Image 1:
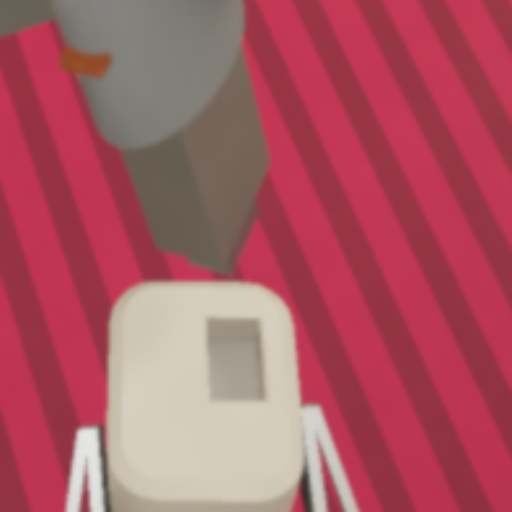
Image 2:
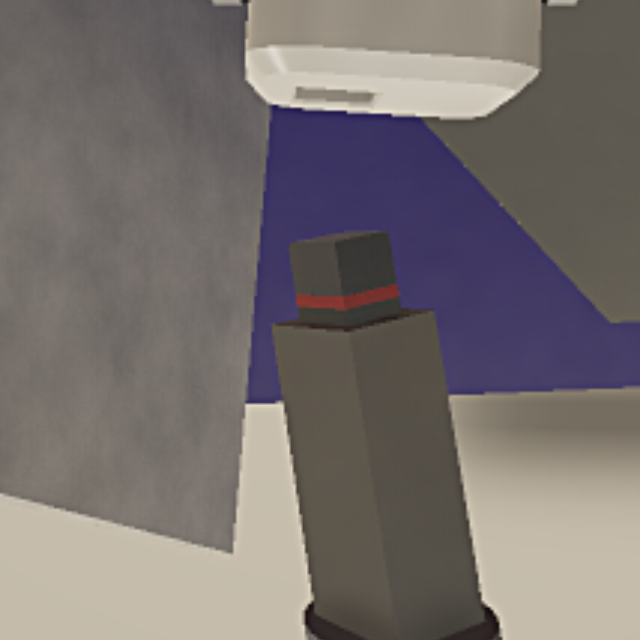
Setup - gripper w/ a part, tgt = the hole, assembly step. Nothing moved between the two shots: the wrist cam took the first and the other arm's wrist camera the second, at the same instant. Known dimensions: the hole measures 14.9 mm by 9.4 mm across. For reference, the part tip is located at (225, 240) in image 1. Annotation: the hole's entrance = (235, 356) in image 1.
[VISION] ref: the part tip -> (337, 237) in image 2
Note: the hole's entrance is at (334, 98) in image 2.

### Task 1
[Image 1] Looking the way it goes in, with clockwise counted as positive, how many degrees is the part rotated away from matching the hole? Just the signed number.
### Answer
+25

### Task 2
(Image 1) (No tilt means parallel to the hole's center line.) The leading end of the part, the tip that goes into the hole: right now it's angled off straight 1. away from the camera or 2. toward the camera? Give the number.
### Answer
2

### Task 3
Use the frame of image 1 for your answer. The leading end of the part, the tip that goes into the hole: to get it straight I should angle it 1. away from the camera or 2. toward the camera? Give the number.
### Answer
1

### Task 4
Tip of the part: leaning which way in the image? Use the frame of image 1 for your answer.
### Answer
Right

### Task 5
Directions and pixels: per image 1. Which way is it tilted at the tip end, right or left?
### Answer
right

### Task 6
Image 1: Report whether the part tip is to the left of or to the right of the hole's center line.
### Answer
Left

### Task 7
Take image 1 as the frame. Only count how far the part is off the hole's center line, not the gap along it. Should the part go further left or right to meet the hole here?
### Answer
right
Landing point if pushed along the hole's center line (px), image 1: (220, 286)
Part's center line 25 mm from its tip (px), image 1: (197, 147)
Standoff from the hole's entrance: 16 mm
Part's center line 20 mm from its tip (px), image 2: (362, 399)

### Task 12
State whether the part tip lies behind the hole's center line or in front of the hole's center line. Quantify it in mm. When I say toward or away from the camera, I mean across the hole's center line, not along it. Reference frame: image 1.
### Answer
13 mm behind

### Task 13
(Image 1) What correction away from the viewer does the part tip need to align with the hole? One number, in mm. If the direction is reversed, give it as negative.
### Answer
-13
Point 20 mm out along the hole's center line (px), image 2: (323, 270)
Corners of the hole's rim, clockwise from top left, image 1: (206, 315), (259, 316), (265, 399), (209, 398)
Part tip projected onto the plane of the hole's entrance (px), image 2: (345, 111)

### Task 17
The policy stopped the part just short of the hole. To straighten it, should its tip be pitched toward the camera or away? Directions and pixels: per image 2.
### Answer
Its tip should be pitched away from the camera.

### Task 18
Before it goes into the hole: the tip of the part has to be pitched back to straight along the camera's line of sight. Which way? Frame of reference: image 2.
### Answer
Away from the lens
